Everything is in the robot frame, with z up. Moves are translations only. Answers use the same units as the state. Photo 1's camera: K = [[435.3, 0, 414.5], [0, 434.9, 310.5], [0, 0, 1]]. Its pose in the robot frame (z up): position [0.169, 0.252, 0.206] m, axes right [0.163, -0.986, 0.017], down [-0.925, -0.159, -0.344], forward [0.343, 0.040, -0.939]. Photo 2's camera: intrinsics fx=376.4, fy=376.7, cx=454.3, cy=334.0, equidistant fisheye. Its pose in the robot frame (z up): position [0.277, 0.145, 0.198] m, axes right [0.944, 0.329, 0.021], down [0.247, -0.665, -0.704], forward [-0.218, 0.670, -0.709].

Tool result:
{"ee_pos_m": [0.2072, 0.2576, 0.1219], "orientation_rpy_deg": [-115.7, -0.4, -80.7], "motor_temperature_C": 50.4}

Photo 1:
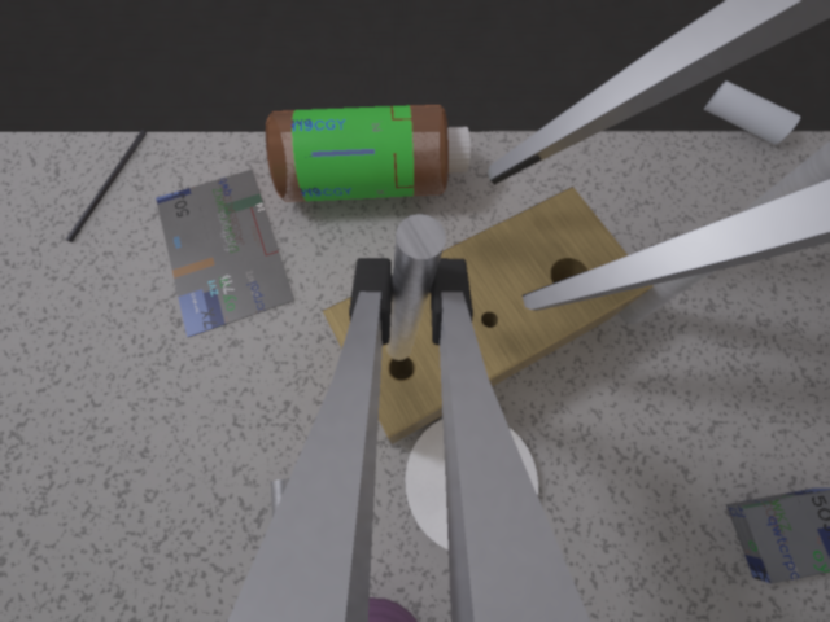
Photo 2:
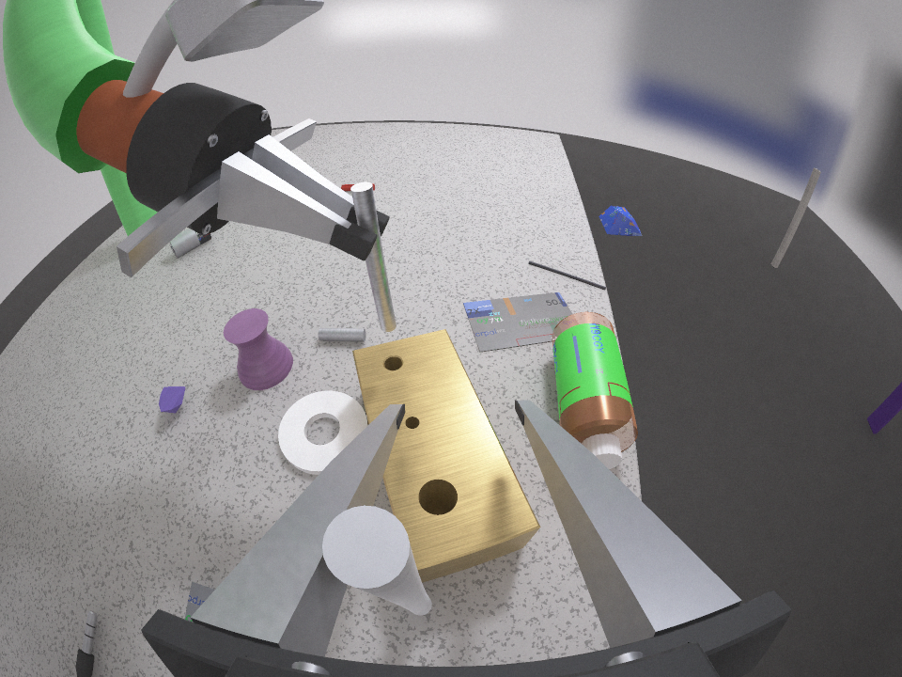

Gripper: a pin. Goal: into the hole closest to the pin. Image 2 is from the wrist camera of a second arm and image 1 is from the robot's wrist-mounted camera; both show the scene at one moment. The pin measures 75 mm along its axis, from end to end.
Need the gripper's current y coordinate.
0.2576
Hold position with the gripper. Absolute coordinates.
[0.2072, 0.2576, 0.1219]
